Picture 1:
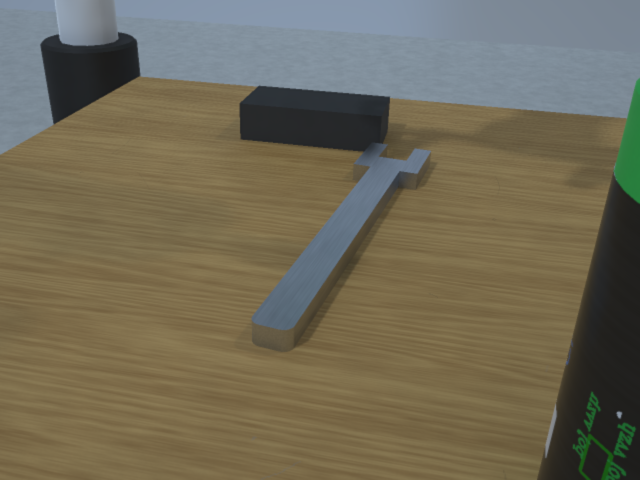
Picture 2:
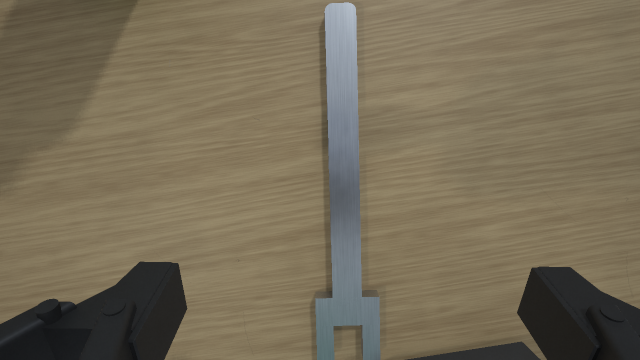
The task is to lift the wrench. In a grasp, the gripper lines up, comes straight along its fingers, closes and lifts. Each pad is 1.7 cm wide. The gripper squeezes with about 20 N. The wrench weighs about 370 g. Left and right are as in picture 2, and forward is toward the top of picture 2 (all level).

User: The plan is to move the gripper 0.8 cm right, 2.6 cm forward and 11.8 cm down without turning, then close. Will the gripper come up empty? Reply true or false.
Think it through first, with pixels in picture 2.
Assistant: Open fingertips: (268, 169) and (429, 171)
Their height above the table: 0.7 cm
Way in: clear.
The fingers overlap it by 0.7 cm from their tips.
Width at the pads: 1.8 cm
Once gripped, the pads press on it head-on.
Weight: about 370 g
Center of mass: (344, 205)
The pads can hold that.
Answer: false
